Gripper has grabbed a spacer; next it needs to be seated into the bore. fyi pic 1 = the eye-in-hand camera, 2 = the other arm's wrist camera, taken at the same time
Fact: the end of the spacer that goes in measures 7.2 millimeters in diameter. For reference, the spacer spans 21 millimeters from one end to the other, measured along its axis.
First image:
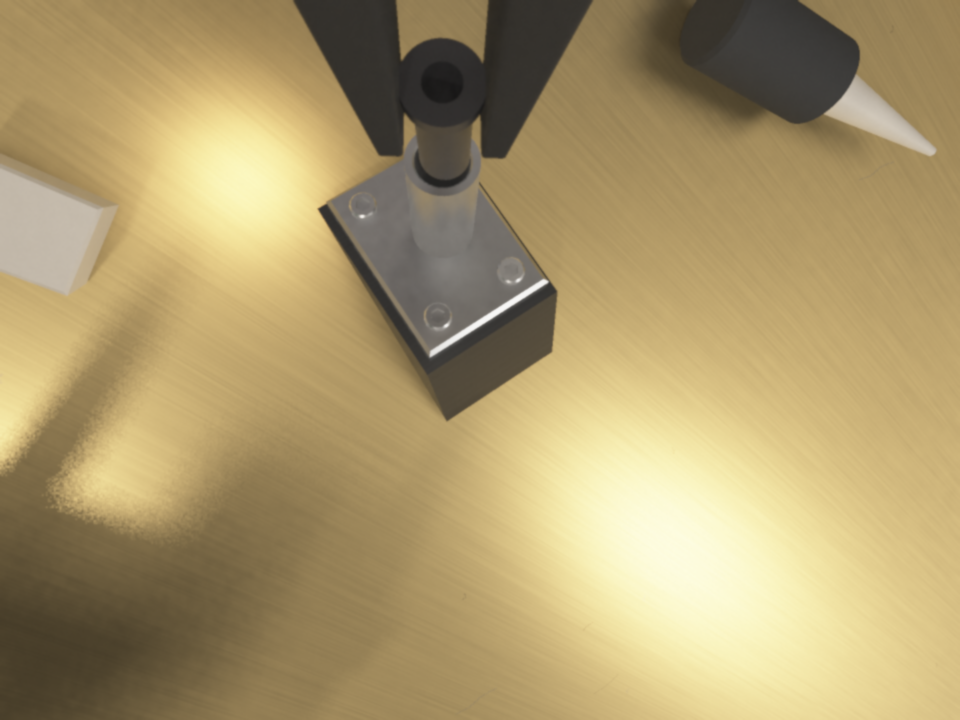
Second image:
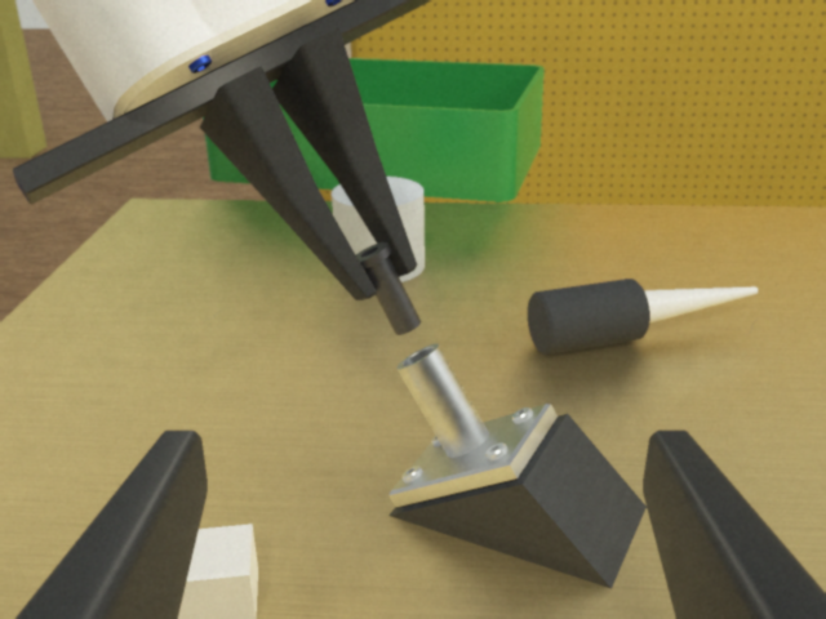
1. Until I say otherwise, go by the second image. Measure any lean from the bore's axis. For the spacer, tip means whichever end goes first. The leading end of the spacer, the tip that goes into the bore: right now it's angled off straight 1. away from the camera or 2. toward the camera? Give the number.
1
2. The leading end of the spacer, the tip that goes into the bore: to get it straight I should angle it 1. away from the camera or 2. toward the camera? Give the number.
2
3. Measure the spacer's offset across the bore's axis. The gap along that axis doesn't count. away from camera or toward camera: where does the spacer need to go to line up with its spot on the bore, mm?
away from camera, 3.5 mm
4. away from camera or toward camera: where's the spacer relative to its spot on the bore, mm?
toward camera, 3.5 mm
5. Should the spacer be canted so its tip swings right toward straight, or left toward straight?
Right
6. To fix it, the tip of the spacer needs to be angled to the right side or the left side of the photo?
It needs to be angled to the right side.
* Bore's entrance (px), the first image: (442, 160)
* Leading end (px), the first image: (444, 154)
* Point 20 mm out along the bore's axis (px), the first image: (442, 76)
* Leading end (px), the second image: (408, 327)
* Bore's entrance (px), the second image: (417, 356)
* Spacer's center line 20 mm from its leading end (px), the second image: (371, 256)
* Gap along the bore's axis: 8.3 mm
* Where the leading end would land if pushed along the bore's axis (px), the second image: (424, 355)
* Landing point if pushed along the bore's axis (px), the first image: (444, 183)
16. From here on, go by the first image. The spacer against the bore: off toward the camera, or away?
toward the camera
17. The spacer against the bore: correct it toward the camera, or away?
away
